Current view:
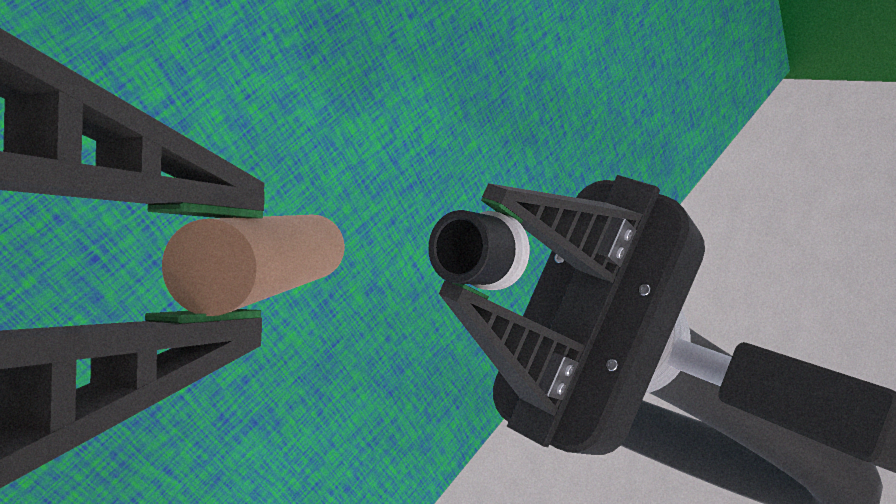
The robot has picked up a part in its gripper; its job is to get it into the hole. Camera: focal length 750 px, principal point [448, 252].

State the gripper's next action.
Swing the part's tail end 4° up in the image and 29° away from the camera, pivoting on its tip. Shift the part 4.1 mm up in the image and 2.6 mm away from the camera. Then slide it straight in.
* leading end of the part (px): [312, 246]
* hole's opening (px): [457, 246]
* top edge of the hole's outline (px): [460, 219]
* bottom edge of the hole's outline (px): [454, 273]
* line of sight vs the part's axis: 15°
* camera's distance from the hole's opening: 22.6 cm
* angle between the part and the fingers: 23°
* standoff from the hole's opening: 64.1 mm
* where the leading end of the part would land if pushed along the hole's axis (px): [463, 260]
